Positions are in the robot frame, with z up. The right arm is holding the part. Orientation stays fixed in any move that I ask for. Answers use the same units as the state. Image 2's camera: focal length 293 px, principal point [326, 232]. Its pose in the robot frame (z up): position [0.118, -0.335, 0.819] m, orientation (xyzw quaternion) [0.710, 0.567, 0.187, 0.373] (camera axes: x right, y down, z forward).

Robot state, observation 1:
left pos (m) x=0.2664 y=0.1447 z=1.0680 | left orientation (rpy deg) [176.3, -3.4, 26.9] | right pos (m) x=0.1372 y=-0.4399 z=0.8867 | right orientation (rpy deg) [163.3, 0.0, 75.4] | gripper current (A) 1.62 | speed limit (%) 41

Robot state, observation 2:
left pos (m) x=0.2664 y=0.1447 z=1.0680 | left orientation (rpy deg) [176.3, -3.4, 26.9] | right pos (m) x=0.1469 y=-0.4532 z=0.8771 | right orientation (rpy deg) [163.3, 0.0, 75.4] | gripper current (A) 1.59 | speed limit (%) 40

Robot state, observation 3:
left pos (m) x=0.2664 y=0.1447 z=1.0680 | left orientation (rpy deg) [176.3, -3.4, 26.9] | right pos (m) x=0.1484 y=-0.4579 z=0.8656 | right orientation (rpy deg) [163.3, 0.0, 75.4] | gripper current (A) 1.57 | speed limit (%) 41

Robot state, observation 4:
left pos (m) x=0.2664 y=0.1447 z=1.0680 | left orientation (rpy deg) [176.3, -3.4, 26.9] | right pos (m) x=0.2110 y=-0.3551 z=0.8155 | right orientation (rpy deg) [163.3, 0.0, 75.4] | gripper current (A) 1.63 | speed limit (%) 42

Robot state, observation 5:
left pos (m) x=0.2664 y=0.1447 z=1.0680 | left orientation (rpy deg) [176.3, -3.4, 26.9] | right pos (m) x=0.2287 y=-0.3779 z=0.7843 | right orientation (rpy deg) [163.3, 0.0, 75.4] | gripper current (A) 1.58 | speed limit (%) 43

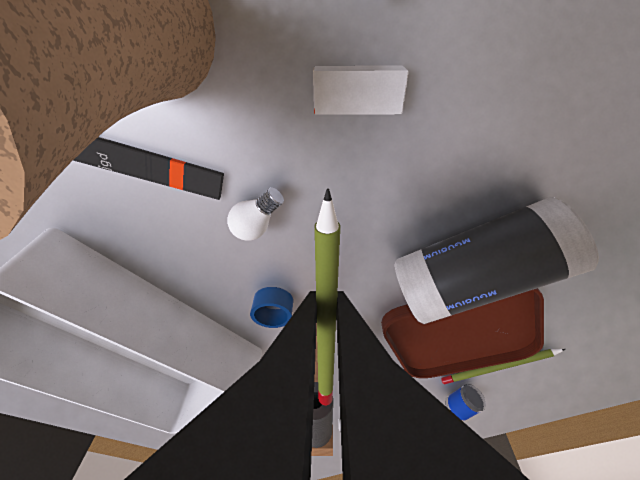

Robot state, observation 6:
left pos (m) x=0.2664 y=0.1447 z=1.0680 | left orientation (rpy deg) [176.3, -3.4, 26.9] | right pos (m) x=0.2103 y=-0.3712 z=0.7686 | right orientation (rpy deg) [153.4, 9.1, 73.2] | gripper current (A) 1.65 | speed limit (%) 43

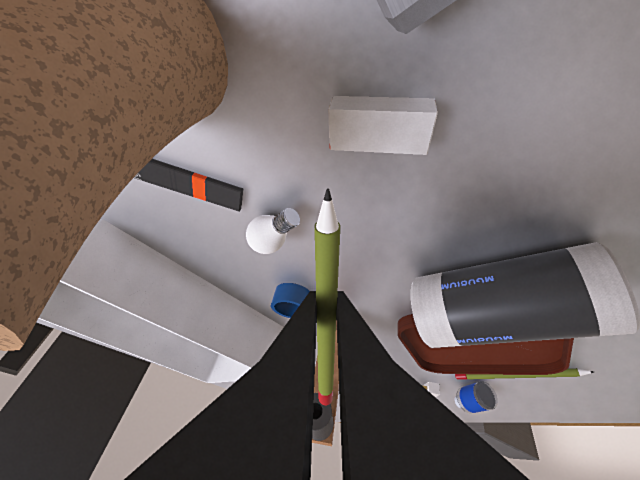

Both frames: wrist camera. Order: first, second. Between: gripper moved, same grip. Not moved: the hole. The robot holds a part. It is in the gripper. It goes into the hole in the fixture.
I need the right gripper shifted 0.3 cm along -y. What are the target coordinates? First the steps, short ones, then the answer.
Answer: Now at x=0.2103 y=-0.3712 z=0.7686
Move by x=0.0000 y=-0.0030 z=0.0000
x: 0.2103 + 0.0000 = 0.2103
y: -0.3712 - 0.0030 = -0.3742
z: 0.7686 + 0.0000 = 0.7686
Answer: x=0.2103 y=-0.3742 z=0.7686
